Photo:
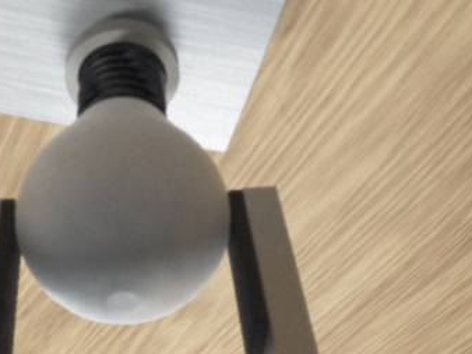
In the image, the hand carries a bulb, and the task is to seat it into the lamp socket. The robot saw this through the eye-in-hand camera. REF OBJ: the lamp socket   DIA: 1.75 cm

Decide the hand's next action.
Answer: It's lined up and straight, so push it straight in.

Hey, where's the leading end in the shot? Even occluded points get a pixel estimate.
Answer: (122, 79)

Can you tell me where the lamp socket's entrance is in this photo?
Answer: (122, 78)

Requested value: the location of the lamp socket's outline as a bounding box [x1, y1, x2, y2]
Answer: [77, 41, 166, 113]

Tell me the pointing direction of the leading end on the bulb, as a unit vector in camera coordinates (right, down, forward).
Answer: [0.00, -0.52, 0.85]

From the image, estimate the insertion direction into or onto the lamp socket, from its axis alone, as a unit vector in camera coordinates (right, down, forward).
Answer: [0.00, -0.52, 0.85]

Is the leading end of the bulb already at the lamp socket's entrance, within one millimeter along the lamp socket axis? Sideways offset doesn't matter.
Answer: Yes

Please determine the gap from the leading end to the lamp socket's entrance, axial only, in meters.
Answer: 0.0002

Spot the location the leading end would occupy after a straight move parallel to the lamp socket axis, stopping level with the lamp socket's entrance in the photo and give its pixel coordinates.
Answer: (122, 79)

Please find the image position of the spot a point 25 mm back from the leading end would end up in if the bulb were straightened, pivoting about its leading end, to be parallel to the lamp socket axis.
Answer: (123, 165)
